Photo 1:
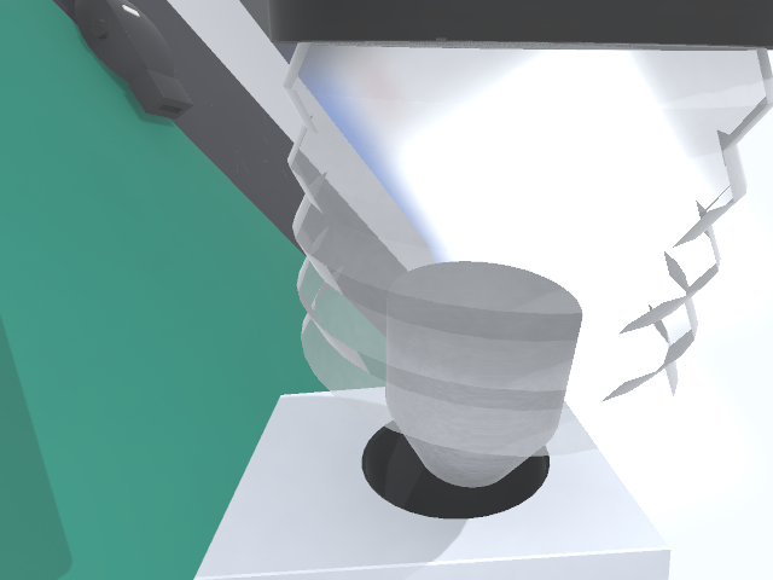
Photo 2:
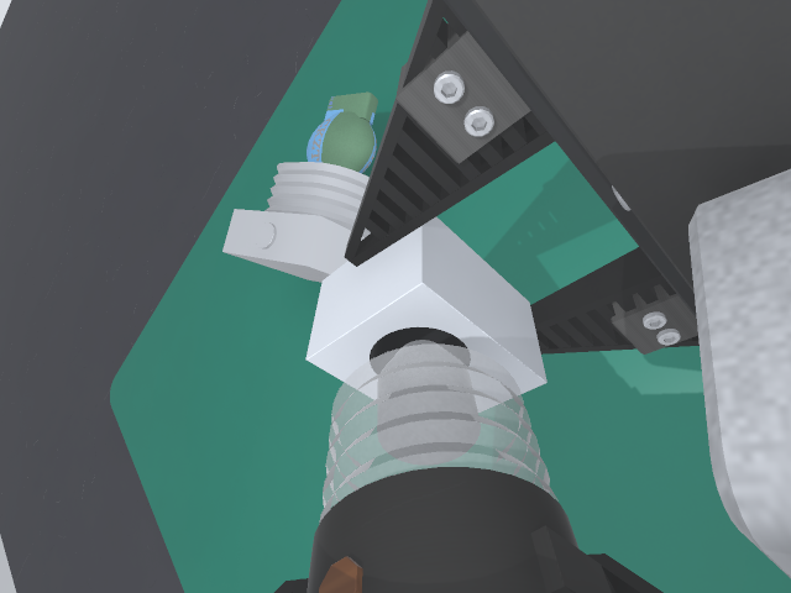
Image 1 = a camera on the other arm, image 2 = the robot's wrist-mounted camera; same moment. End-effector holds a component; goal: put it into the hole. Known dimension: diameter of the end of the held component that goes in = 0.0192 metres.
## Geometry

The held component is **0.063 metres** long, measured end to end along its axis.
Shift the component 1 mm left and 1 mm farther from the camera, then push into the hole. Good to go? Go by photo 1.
No. Swing the component's tail end 7.2° left and 10.4° farther from the camera, pivoting on its leading end. Then make that move, and slide it straight in.
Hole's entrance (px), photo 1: (452, 452)
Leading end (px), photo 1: (464, 449)
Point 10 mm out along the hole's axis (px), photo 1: (448, 378)
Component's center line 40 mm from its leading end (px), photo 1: (506, 88)
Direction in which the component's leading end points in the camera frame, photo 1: [-0.01, 0.90, 0.44]
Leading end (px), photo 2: (421, 360)
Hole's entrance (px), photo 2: (419, 360)
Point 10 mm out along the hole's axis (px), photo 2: (419, 398)
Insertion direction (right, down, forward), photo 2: [0.04, -0.70, 0.71]
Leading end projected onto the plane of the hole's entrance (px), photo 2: (421, 355)
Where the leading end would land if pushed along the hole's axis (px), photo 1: (465, 459)

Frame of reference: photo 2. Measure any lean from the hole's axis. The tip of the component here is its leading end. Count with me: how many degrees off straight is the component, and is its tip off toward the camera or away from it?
12.0 degrees, away from the camera.

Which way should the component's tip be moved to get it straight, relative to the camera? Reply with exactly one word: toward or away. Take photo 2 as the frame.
toward
